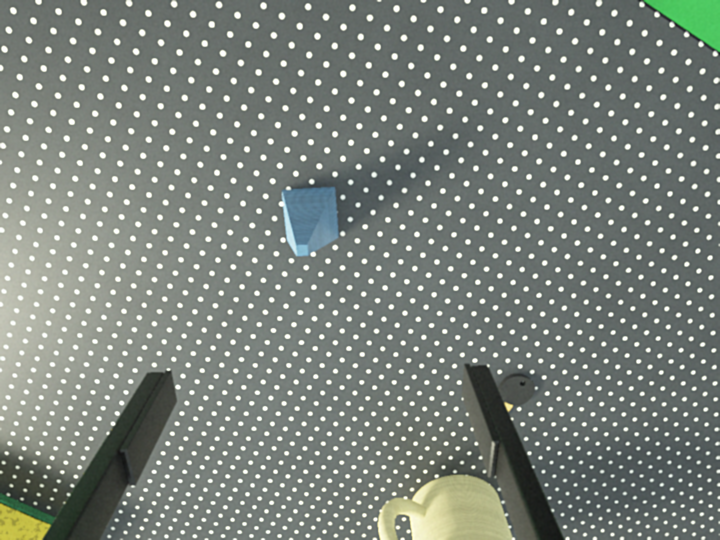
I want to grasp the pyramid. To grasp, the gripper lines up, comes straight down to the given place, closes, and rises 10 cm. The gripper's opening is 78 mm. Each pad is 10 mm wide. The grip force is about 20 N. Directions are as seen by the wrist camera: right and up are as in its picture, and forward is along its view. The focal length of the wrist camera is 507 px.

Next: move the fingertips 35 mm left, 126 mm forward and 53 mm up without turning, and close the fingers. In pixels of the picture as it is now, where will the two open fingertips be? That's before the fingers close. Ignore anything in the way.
(195, 227) and (345, 225)

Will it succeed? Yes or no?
Yes

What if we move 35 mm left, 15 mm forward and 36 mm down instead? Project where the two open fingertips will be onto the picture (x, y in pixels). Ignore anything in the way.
(75, 492) and (336, 486)

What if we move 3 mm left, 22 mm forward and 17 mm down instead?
(189, 424) and (437, 419)

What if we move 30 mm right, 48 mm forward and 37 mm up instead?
(304, 252) and (517, 248)

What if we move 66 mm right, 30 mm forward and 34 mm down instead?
(408, 467) and (643, 462)

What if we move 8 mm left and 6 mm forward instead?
(153, 380) and (429, 374)

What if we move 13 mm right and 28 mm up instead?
(222, 283) and (509, 277)

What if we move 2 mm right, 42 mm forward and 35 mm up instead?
(222, 259) and (442, 255)
